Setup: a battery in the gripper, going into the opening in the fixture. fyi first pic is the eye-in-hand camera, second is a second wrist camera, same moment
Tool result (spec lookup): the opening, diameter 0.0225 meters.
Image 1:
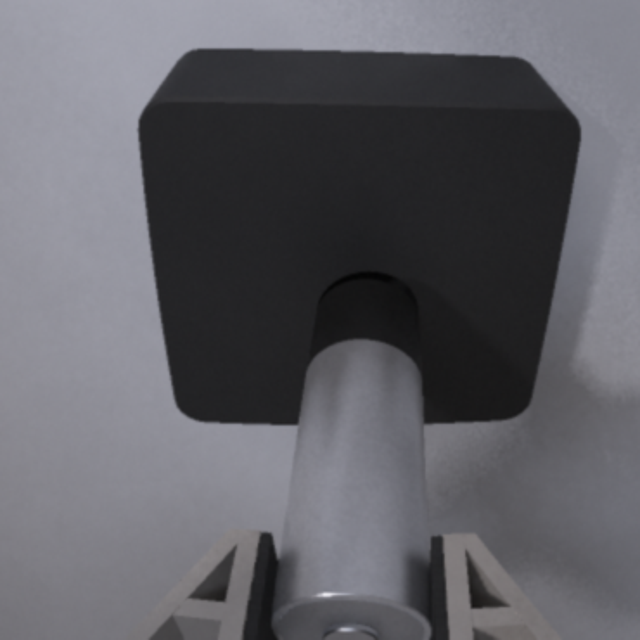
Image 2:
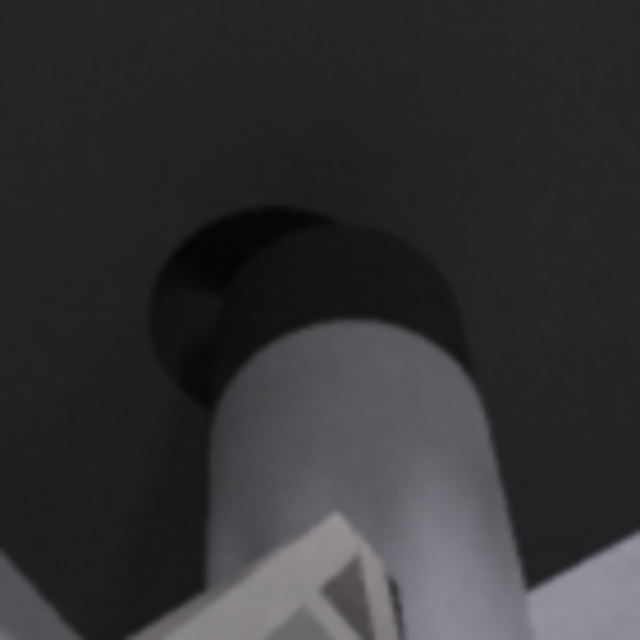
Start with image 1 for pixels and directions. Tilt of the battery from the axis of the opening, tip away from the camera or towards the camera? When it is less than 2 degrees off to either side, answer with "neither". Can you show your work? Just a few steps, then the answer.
Tip at [367, 320]
50 mm back along its center line: [356, 519]
If it were straight, that would be at [384, 519]
The difference has a component of 1.0 px towards the camera
At about 3.87 px/mm, that's 1.0 / 3.87 = 0.3 mm
Its back end leans asin(0.3 / 50) = 0° that way
Final answer: neither
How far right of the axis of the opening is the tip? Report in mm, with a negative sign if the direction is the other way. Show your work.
Tip at [367, 320], opening at [367, 313]
Gap along the axis ≈ 11.2 mm
Pushed straight in, it lands at [365, 289]
Its miss has a component of 0.8 px left
Scale that way ≈ 4.59 px/mm
Offset = 0.8 / 4.59 = 0.2 mm
Final answer: -0.2
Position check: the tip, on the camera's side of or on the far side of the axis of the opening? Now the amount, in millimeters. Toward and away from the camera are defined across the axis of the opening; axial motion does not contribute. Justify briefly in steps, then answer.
Image 1: tip at [367, 320], opening at [367, 313]
Image 2: tip at [338, 337], opening at [271, 317]
Let g be the gap along the axis, d the offset away from image 1's camera, and s the offset to the right in image 1
s ≈ -0.2 mm
In image 1 it looks 1.5 mm out along the axis: 0.6 g + 0.8 d = 1.5
In image 2 it looks 5.4 mm across the axis (right is positive): -0.85 d + 0.53 s = 5.4
Solving: g = 11.1 mm, d = -6.5 mm
Final answer: 6.5 mm to the camera's side
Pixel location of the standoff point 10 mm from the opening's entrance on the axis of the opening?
[369, 341]
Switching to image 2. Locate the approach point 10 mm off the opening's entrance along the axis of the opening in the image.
[278, 373]
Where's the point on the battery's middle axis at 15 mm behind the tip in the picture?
[347, 420]
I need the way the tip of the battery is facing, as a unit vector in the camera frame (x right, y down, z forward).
[-0.01, -0.50, 0.87]
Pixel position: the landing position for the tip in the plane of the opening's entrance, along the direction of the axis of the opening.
[327, 276]
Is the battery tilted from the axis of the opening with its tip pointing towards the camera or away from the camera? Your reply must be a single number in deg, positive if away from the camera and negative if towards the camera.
4
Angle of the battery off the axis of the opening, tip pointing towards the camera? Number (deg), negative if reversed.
-4
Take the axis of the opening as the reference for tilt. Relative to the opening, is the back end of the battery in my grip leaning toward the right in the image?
No
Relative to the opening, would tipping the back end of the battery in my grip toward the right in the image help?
Yes
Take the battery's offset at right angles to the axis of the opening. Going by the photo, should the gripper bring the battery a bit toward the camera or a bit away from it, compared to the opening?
A bit away from the camera, 3.4 mm.
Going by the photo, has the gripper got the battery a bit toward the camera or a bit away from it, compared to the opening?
A bit toward the camera, 3.4 mm.
